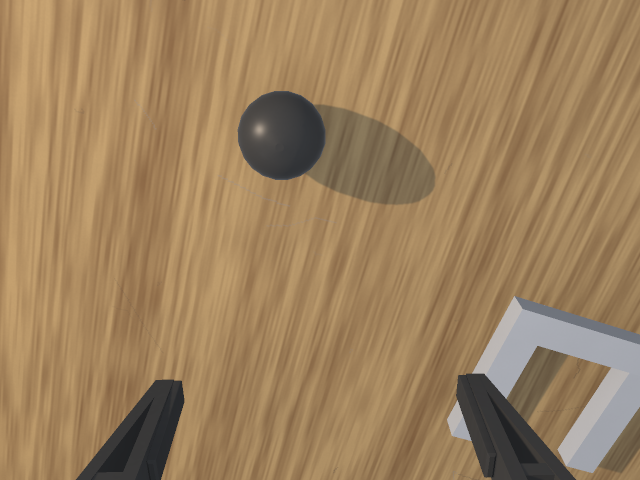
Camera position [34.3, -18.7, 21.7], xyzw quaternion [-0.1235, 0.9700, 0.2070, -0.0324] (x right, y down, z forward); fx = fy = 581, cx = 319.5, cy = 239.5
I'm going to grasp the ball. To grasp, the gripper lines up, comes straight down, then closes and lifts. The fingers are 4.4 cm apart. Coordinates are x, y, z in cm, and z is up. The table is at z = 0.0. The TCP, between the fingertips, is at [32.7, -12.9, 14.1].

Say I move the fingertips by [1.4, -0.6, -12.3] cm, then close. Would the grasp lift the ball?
Yes.
